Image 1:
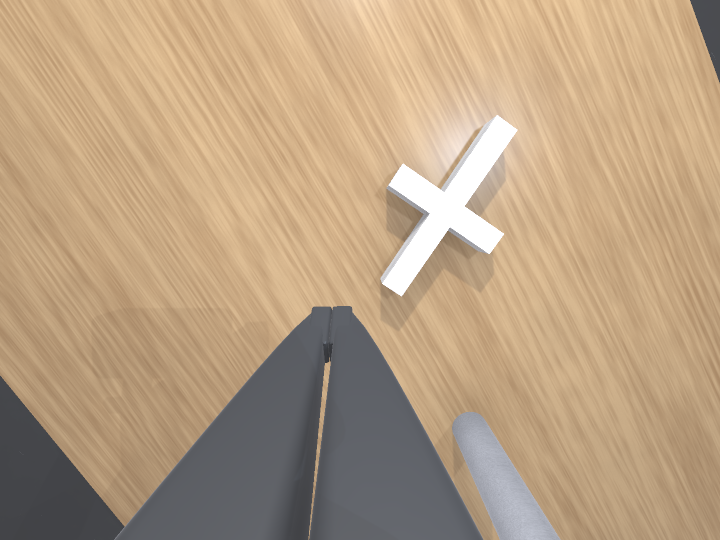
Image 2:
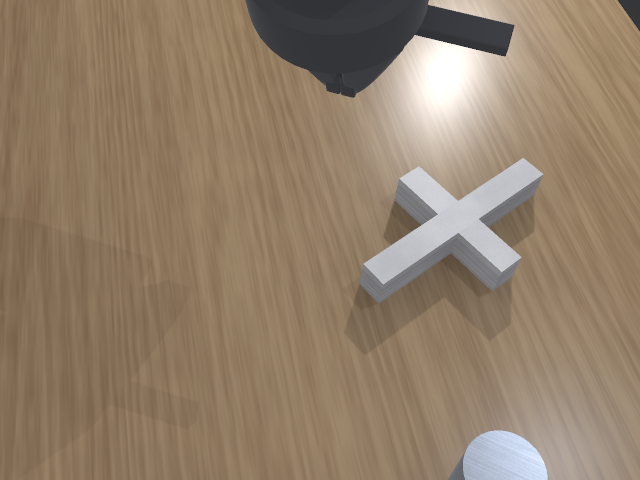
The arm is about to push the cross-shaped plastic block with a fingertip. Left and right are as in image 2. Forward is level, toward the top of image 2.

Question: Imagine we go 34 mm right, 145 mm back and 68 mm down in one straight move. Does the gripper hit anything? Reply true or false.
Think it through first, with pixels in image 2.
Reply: Path of the gripper's tip: (343, 86) to (413, 438)
Height above the table: 140 mm to 73 mm
After 151 mm, a finger hits the steel cylinder at (468, 448).
Answer: true
